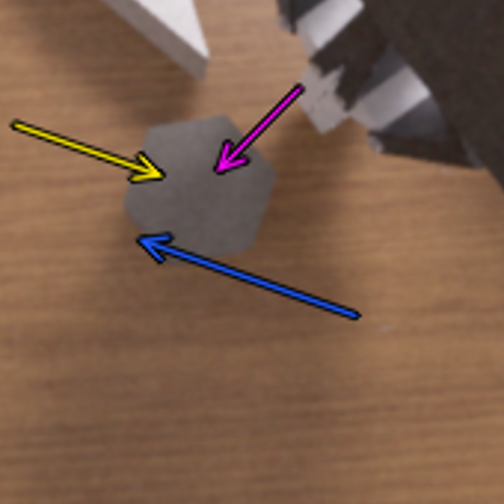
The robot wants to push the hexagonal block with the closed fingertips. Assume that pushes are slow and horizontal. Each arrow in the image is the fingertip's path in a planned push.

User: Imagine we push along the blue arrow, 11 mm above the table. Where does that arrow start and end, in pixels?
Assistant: From (356, 315) to (142, 240)

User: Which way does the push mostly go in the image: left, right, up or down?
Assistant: left

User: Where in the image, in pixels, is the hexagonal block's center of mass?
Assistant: (197, 193)

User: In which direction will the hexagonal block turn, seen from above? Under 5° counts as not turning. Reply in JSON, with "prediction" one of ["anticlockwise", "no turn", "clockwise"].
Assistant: {"prediction": "clockwise"}
